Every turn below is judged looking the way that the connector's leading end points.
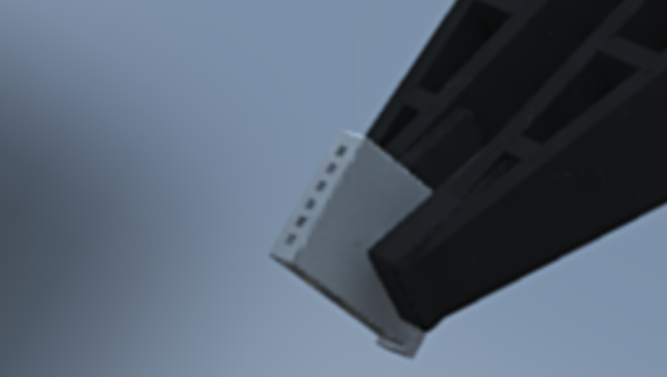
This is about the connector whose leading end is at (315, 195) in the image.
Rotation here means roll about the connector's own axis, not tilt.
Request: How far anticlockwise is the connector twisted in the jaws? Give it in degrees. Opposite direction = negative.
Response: -7
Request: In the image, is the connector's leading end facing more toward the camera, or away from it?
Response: toward
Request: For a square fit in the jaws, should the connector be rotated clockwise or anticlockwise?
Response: anticlockwise
